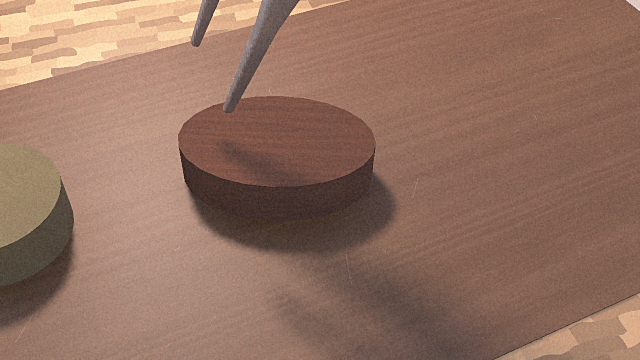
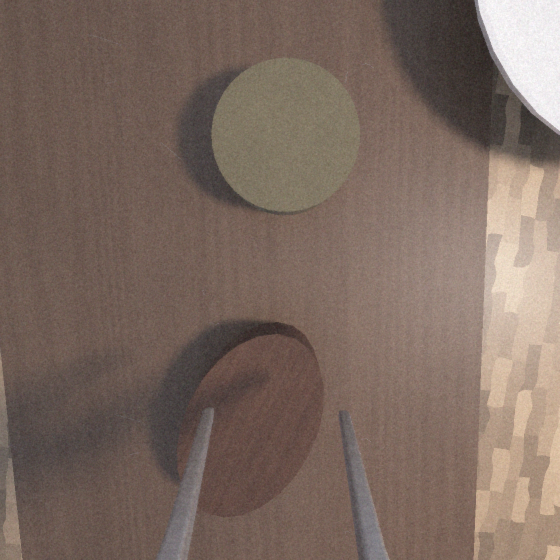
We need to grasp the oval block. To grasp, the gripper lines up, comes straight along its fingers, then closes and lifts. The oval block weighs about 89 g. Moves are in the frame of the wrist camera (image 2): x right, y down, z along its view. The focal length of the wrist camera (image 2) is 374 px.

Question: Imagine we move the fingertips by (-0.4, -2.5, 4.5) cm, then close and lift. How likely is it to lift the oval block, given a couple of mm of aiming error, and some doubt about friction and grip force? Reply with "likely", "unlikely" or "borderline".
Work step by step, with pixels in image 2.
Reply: Open fingertips: (221, 331) and (316, 333)
Their height above the table: 2.1 cm
Way in: clear.
The fingers overlap it by 0.8 cm from their tips.
They meet a corner or a slope.
That's too steep for friction to hold.
Answer: unlikely

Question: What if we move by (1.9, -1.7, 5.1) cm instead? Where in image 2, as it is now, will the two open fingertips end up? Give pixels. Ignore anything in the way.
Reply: (267, 345) and (359, 347)
